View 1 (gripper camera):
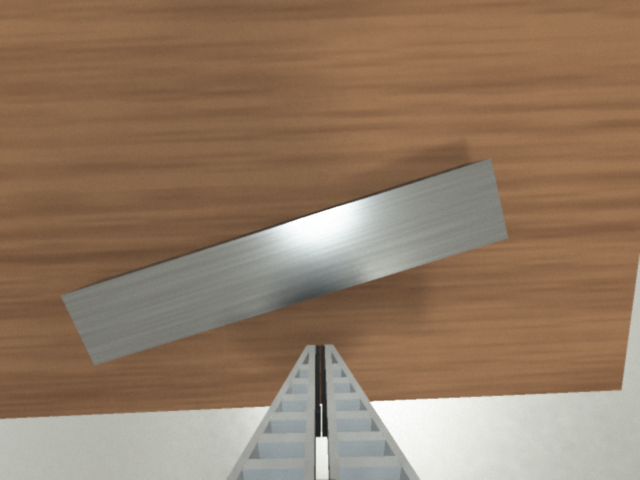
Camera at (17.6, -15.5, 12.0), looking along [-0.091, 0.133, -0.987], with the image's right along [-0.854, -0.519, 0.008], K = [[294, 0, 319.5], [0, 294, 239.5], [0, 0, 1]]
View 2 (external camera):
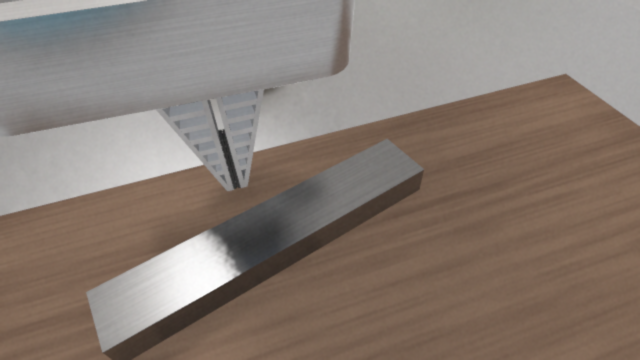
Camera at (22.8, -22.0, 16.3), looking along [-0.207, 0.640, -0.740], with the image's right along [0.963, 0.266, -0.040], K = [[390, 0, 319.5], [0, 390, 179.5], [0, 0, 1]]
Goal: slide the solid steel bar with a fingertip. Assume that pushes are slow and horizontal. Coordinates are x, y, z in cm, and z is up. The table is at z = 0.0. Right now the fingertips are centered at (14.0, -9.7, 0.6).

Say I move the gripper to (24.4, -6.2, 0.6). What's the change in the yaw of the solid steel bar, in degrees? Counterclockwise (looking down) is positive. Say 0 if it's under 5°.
-14

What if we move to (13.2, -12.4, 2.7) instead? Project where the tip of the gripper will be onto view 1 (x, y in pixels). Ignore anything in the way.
(383, 337)

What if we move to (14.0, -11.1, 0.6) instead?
(337, 329)
